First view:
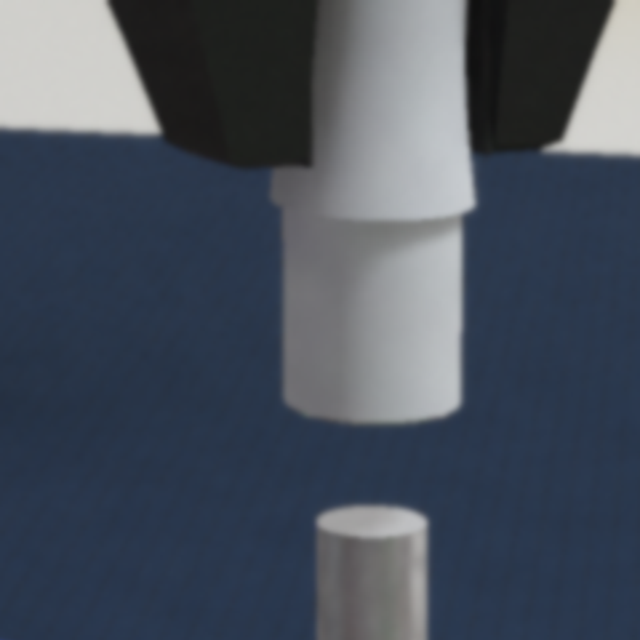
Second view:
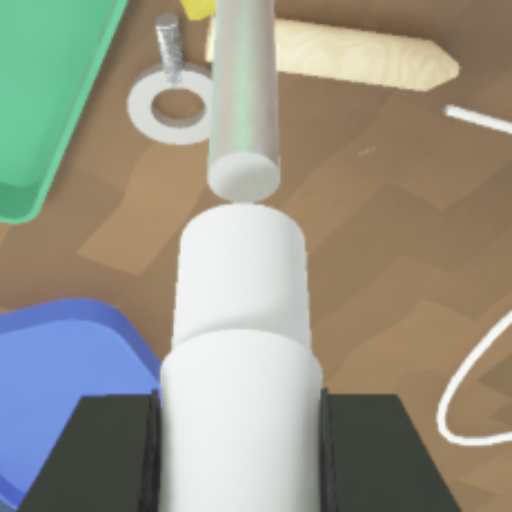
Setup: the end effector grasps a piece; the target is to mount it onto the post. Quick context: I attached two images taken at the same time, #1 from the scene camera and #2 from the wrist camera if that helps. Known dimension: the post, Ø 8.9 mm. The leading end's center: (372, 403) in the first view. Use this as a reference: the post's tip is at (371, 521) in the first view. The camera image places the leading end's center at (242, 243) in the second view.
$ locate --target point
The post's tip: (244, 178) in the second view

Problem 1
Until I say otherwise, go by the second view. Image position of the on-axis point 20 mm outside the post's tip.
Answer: (243, 321)
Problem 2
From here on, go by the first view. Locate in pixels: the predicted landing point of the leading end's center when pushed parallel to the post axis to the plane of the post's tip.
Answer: (372, 521)
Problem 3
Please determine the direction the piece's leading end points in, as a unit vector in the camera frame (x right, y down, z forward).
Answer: [-0.06, 0.94, 0.34]
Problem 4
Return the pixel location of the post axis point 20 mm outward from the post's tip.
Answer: (371, 279)
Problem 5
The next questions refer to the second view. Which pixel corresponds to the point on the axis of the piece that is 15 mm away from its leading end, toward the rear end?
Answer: (241, 364)
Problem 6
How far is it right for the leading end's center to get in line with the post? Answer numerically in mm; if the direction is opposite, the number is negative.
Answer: 0.1
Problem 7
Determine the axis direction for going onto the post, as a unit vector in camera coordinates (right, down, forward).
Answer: [-0.01, -0.60, 0.80]
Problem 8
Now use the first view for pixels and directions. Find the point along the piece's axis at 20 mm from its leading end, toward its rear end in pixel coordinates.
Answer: (372, 155)
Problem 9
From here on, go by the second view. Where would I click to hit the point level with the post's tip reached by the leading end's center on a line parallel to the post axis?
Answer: (243, 178)
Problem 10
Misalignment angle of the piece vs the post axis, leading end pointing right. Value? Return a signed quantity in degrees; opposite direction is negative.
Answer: 0
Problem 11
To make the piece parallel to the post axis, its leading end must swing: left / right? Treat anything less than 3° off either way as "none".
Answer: none
